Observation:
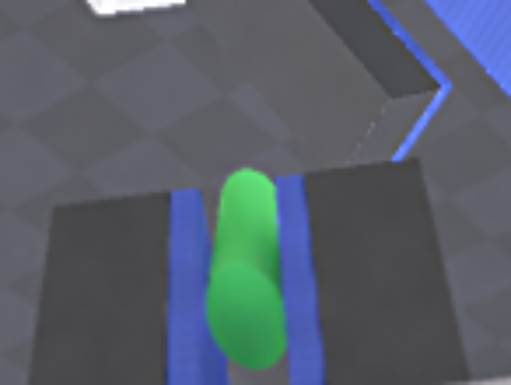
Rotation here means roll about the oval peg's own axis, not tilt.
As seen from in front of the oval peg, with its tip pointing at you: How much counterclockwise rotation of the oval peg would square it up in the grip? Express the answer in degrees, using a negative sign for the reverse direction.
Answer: 11

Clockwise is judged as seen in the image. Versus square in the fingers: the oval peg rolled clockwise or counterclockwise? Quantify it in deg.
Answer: Counterclockwise, 11°
